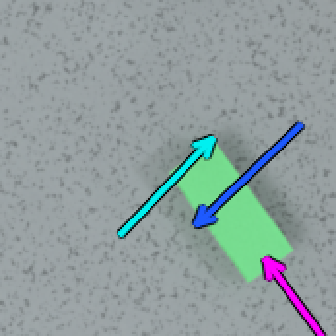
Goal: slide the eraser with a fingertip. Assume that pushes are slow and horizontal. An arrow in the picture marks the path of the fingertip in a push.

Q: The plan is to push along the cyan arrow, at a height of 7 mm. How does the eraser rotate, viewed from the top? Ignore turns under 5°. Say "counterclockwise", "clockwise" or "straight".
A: clockwise
